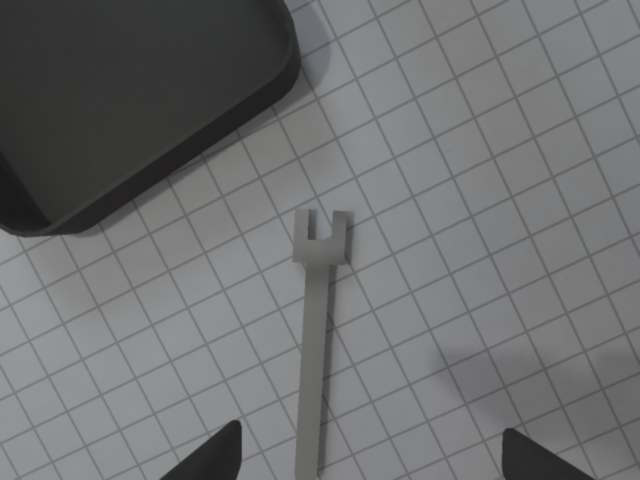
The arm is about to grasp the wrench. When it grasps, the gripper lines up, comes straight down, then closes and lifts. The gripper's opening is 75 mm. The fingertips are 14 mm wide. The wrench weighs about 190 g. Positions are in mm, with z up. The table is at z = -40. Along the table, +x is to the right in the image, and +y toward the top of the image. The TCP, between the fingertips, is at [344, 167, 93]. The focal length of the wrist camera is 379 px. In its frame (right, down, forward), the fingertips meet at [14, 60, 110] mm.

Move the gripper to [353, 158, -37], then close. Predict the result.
A finger hits the wrench on the way in.

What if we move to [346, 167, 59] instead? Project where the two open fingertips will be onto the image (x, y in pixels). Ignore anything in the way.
[270, 388] and [467, 393]

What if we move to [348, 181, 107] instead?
[243, 421] and [544, 430]

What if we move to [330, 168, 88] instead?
[201, 427] and [446, 435]

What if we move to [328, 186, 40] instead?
[235, 325] and [409, 328]
